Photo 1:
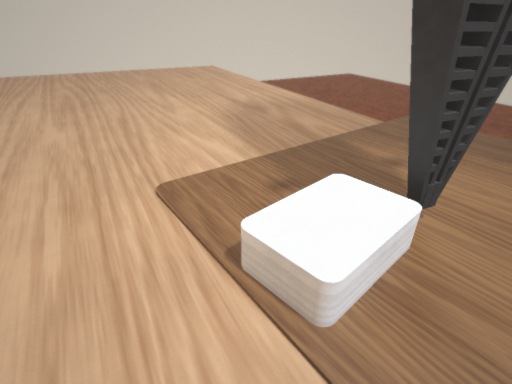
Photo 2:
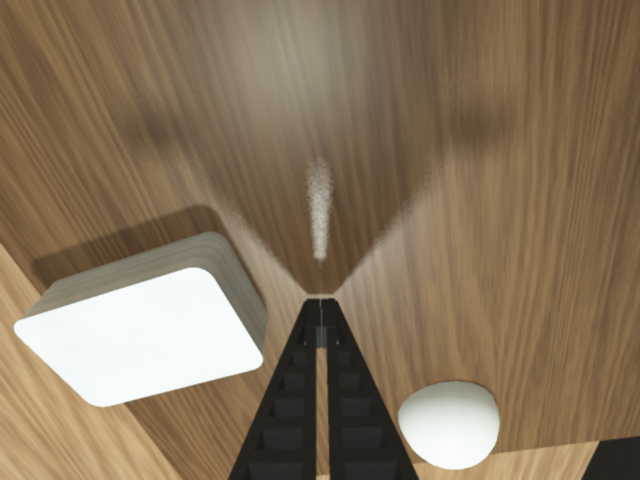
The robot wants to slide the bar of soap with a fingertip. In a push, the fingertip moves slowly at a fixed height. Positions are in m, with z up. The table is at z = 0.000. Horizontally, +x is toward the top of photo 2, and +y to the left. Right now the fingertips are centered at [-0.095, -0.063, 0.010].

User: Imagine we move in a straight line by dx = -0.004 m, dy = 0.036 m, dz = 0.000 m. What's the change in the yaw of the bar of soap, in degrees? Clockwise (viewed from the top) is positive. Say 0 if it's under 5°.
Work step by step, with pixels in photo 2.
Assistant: The push goes from [321, 308] to [234, 315].
In photo 2, it goes mostly left.
The center of mass is at [153, 323].
The push's line passes through the center of mass.
Pushing left, through the center of mass, slides it with almost no turn.
Answer: 0

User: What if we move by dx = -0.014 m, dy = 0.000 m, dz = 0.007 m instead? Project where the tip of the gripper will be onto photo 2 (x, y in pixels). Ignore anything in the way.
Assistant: [321, 345]
